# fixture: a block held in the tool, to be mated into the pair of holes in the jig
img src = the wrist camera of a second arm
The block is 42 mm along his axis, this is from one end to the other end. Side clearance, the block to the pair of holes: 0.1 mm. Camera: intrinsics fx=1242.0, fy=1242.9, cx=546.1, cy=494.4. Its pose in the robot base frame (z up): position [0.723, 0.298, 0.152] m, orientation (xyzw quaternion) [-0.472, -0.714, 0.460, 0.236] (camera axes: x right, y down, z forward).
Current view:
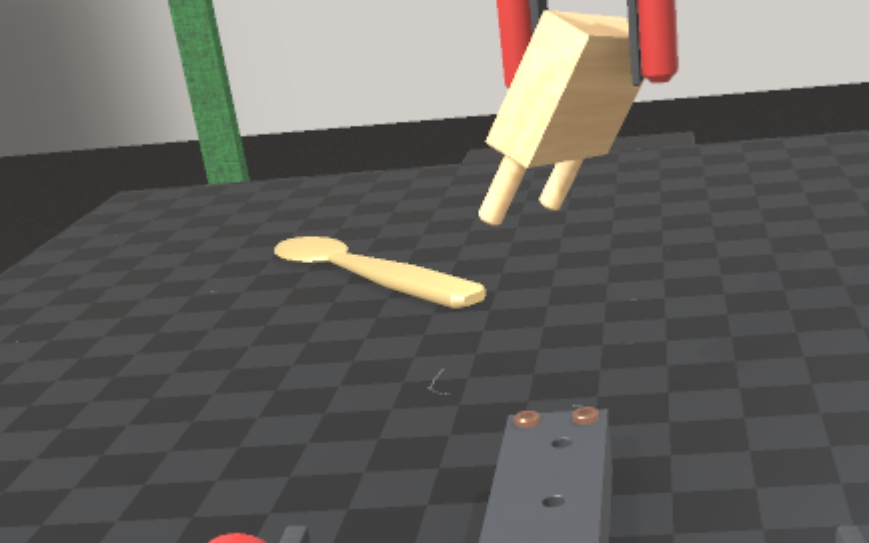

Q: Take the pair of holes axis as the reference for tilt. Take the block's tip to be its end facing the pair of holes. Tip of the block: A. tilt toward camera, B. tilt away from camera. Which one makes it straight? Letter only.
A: A

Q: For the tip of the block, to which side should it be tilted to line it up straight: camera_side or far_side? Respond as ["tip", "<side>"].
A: ["tip", "camera_side"]

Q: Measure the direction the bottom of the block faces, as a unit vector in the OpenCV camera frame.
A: [-0.43, 0.77, 0.47]

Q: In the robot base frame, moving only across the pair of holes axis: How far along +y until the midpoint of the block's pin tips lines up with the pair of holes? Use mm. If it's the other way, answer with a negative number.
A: +1.8

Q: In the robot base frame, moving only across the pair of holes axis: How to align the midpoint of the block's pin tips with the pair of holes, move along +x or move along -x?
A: -x

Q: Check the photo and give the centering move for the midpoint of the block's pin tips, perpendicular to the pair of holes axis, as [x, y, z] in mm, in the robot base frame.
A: [-1.6, 1.8, 0.0]

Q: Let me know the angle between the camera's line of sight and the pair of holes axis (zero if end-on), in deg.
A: 63

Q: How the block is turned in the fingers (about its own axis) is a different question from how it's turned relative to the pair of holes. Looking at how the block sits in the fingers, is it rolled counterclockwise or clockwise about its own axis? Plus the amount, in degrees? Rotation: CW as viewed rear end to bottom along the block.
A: 17 degrees clockwise

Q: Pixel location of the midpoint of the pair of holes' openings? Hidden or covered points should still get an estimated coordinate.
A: (557, 470)

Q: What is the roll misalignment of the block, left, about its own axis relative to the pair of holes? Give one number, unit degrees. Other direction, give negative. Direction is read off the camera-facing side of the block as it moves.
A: +22

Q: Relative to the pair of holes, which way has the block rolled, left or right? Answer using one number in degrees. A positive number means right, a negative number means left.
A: -22

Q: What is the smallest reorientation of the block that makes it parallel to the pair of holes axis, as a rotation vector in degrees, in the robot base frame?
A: [29, 11, 0]

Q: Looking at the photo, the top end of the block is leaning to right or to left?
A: right

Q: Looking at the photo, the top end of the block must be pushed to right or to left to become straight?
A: left

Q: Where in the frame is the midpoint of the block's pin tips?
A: (519, 213)

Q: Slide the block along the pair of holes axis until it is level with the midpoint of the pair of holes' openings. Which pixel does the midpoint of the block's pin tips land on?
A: (548, 472)

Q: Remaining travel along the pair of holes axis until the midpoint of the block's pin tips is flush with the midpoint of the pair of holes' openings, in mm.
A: 62.9 mm

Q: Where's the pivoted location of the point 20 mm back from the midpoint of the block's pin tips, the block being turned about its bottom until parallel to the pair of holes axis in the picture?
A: (509, 118)

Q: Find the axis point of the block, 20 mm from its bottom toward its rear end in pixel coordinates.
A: (560, 128)
